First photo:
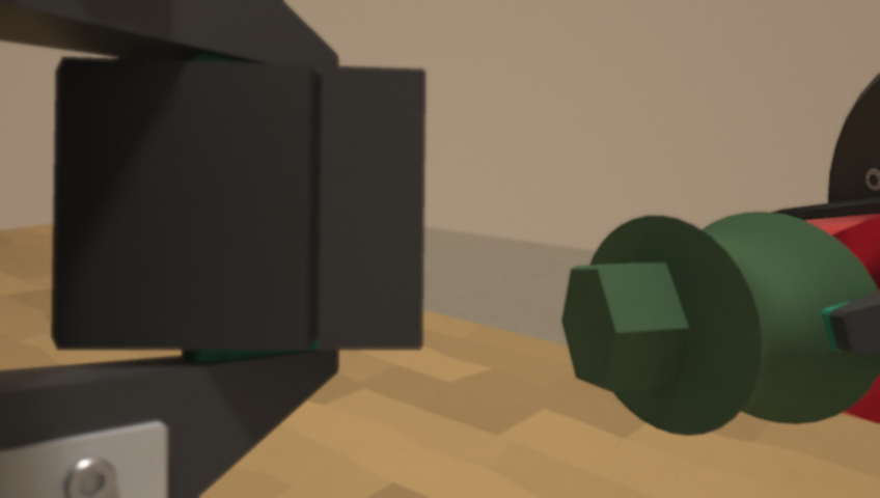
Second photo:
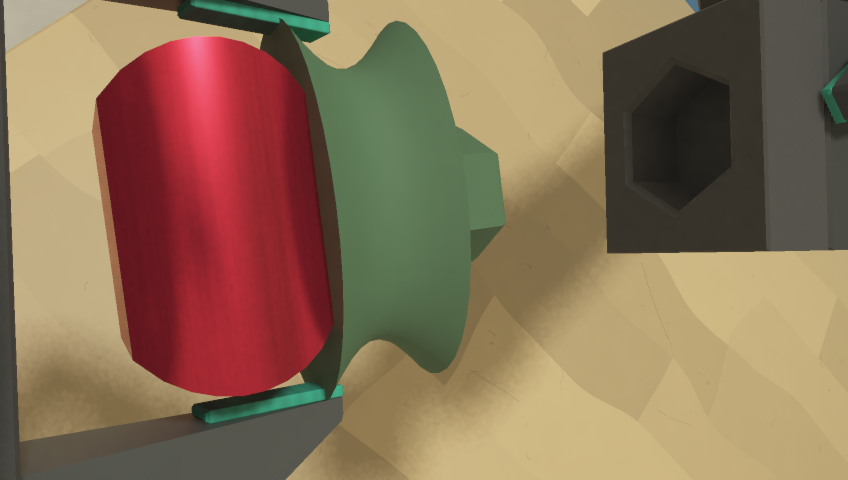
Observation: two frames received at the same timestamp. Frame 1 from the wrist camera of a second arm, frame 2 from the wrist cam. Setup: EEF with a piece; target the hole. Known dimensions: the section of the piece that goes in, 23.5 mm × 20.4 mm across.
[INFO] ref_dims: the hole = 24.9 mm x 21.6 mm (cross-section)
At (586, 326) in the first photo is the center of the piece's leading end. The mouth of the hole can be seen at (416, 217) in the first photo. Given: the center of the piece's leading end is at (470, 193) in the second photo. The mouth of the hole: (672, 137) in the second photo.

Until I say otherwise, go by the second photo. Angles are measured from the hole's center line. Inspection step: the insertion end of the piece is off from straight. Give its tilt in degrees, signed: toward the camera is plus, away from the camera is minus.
-4°

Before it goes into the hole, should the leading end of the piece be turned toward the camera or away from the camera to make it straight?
toward
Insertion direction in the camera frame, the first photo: [-1.00, -0.01, -0.09]
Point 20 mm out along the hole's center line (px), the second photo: (575, 129)
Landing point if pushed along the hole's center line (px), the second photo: (604, 196)
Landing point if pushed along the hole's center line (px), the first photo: (412, 325)
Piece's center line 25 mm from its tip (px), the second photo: (335, 208)

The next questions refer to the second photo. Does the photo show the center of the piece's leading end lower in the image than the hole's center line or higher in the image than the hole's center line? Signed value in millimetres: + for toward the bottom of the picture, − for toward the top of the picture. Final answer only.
11.2

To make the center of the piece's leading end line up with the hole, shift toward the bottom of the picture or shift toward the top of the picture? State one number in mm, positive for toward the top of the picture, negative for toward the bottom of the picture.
11.2
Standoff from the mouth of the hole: 29.3 mm

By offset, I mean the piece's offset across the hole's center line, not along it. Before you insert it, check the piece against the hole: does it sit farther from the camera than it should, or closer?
Farther

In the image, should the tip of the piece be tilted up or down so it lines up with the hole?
down

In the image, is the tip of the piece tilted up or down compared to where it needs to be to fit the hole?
up
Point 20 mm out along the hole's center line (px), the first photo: (544, 219)

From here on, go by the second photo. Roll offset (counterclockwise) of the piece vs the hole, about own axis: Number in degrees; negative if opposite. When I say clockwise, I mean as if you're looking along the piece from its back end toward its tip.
-1

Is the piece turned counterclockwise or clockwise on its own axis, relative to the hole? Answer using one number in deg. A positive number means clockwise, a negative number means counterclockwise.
1
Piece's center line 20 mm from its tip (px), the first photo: (692, 318)

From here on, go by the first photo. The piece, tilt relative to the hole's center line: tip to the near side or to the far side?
Near side

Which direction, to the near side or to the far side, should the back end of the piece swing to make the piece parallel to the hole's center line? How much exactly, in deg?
7° to the near side
